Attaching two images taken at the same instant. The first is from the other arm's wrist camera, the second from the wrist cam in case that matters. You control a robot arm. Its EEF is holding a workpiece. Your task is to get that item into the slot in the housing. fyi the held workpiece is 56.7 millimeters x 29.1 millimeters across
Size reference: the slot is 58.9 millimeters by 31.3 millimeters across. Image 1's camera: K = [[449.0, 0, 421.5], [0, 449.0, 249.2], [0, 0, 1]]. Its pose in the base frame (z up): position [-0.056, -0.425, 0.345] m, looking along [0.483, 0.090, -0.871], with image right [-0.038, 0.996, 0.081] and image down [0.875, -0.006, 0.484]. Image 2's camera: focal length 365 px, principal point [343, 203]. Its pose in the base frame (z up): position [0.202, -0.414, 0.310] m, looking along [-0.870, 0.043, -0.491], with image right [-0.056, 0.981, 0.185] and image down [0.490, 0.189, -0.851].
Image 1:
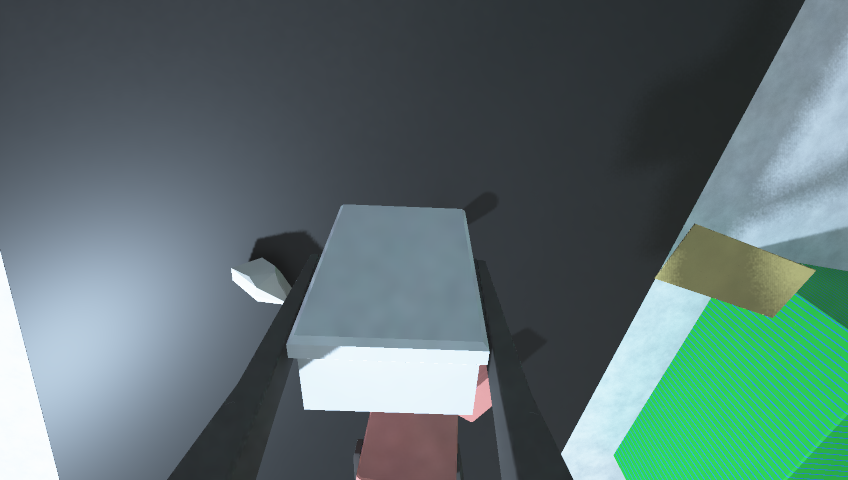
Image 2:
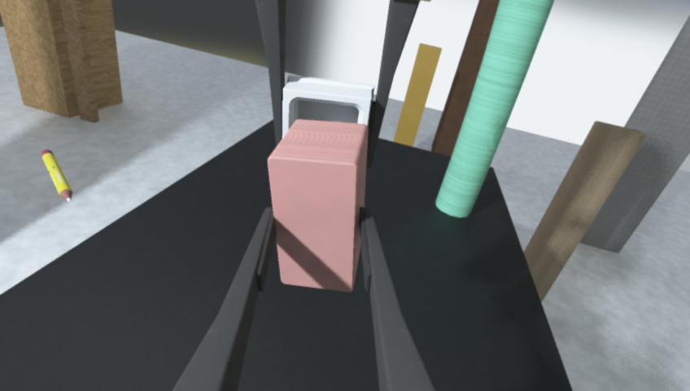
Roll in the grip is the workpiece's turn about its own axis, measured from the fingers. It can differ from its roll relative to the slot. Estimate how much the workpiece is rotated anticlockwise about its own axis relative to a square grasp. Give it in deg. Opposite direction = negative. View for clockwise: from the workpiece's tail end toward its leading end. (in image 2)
+0.6

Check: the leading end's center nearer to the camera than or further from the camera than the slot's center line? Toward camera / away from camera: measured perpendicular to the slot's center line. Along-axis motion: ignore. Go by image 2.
nearer

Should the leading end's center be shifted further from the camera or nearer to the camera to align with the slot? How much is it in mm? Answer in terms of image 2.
further, 5 mm

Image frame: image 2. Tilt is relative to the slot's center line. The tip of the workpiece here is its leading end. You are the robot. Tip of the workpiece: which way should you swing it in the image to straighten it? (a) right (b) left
b

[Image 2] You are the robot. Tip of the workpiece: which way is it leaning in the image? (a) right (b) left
a

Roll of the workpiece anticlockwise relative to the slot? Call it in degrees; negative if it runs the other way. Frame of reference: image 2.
+4.4

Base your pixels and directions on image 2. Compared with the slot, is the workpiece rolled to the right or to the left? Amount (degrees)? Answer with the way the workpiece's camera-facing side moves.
left, 4.4°

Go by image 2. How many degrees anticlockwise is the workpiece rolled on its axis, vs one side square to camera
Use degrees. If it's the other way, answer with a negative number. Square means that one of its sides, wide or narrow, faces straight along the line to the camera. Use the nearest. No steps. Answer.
+17.2

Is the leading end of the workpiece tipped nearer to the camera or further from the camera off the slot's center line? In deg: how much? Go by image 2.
nearer, 4.2°

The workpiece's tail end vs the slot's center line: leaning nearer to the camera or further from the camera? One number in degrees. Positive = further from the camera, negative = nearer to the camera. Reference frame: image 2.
+4.2

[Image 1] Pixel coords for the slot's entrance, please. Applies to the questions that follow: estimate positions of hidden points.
[396, 323]

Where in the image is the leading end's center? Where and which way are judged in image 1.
[415, 403]

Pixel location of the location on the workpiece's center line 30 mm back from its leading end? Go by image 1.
[406, 454]

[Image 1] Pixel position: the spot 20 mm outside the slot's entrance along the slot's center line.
[395, 370]

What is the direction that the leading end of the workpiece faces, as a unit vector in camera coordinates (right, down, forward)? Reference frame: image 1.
[0.13, -0.83, -0.55]

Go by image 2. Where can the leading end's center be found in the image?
[331, 184]

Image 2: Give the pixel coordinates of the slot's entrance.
[322, 161]

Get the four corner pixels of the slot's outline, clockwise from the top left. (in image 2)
[293, 100], [359, 108], [347, 214], [290, 207]

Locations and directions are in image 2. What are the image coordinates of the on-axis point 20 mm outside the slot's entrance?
[317, 179]

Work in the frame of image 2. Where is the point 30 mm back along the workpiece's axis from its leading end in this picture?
[316, 226]

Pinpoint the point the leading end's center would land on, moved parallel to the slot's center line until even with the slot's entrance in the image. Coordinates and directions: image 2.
[336, 155]

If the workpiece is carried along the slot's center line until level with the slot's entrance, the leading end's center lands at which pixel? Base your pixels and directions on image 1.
[419, 333]
